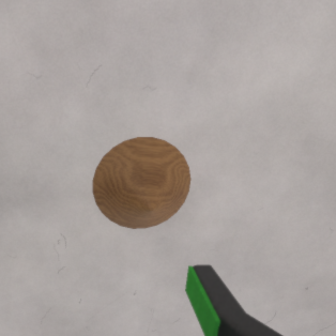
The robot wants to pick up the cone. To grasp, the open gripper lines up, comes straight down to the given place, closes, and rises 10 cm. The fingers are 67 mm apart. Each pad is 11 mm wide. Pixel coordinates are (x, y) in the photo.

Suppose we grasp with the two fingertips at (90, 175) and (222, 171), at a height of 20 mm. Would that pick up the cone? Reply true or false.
false
